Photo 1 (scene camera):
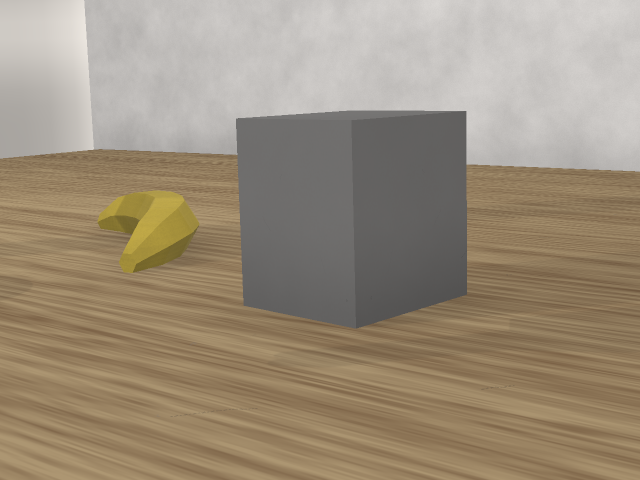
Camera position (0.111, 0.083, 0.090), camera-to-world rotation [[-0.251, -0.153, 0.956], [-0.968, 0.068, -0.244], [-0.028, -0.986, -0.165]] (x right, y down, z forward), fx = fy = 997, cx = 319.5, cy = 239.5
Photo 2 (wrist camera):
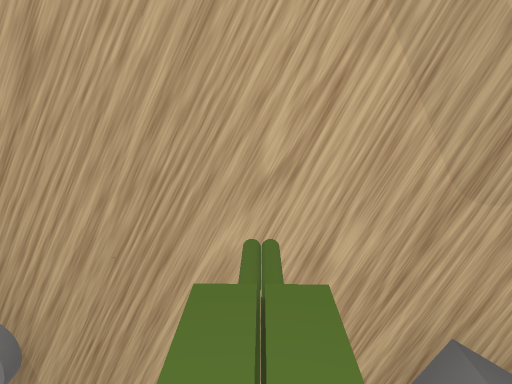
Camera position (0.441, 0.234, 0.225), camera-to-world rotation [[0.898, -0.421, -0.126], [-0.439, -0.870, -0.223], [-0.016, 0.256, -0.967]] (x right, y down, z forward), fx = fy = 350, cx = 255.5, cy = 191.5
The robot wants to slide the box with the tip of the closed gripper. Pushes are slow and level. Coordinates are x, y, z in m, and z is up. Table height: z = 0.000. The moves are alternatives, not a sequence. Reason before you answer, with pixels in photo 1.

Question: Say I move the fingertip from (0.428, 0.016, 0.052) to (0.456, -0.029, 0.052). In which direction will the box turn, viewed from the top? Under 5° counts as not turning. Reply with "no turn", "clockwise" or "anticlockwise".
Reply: Center of mass: (354, 208)
Path: (276, 193) to (380, 178)
Looking along the push, its line passes 0.026 m right of the center of mass.
Pushing on the right turns it counterclockwise.
Answer: anticlockwise

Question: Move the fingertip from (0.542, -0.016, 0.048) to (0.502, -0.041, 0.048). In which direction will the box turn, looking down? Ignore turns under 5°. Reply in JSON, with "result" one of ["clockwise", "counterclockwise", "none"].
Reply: Center of mass: (354, 208)
Path: (293, 171) to (374, 176)
Looking along the push, its line passes 0.020 m left of the center of mass.
Pushing on the left turns it clockwise.
Answer: {"result": "clockwise"}
